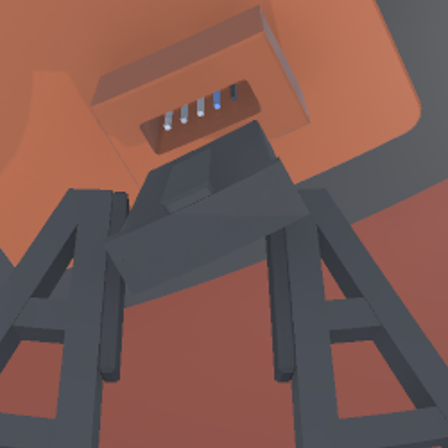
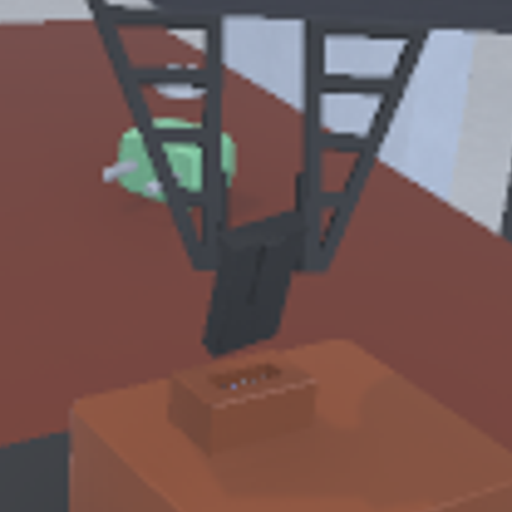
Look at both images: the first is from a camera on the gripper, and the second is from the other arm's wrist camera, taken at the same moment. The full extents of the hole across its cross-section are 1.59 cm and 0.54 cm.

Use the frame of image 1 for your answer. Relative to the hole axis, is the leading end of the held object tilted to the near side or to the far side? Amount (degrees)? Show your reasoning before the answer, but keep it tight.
If it were straight, the held object would be seen about 31° from end-on
It's seen about 12° from end-on
Its back end leans 31 - 12 = 19° to the near side, so its leading end points to the far side
Answer: Far side, 19 degrees
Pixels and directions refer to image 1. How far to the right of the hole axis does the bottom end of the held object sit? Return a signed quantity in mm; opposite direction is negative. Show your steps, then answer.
Leading end at x=210, y=162, hole at x=200, y=118
Gap along the axis ≈ 6.6 mm
Pushed straight in, it lands at x=210, y=138
Its miss has a component of 10.4 px right
Scale that way ≈ 7.51 px/mm
Offset = 10.4 / 7.51 = 1.4 mm
Answer: 1.4
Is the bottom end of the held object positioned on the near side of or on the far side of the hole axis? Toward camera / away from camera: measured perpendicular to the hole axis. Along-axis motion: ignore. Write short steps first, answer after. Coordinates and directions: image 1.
Image 1: leading end at x=210, y=162, hole at x=200, y=118
Image 2: leading end at x=239, y=339, hole at x=245, y=375
Let g be the gap along the axis, d the offset away from image 1's camera, and s the offset to the right in image 1
s ≈ 1.4 mm
In image 1 it looks 5.7 mm out along the axis: 0.46 g + 0.89 d - 0.01 s = 5.7
In image 2 it looks 7.1 mm out along the axis: 0.88 g + 0.46 d - 0.09 s = 7.1
Solving: g = 6.7 mm, d = 3.0 mm
Answer: Far side
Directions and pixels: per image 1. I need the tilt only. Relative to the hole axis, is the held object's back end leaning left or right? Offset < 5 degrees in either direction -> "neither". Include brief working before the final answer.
Leading end at x=210, y=162
20 mm back along its center line: x=207, y=203
If it were straight, that would be at x=211, y=259
The difference has a component of 3.9 px left
At about 10.09 px/mm, that's 3.9 / 10.09 = 0.4 mm
Its back end leans asin(0.4 / 20) = 1° that way, so its leading end points right
Answer: neither
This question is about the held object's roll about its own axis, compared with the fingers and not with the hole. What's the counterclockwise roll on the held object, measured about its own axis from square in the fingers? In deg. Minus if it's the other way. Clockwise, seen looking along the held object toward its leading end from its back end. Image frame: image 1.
27
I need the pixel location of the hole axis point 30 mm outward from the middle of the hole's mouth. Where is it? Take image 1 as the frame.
x=196, y=257
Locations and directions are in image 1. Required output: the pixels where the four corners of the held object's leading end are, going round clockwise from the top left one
x=146, y=172, x=256, y=118, x=274, y=152, x=165, y=205
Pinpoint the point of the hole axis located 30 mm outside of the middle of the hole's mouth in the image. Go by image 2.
x=260, y=238
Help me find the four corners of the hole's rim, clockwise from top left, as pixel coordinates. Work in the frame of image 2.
x=204, y=377, x=269, y=362, x=285, y=374, x=219, y=390
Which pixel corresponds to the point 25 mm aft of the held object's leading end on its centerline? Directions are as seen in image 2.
x=260, y=247
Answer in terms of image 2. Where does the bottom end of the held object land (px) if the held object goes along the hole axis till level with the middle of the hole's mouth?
x=236, y=368
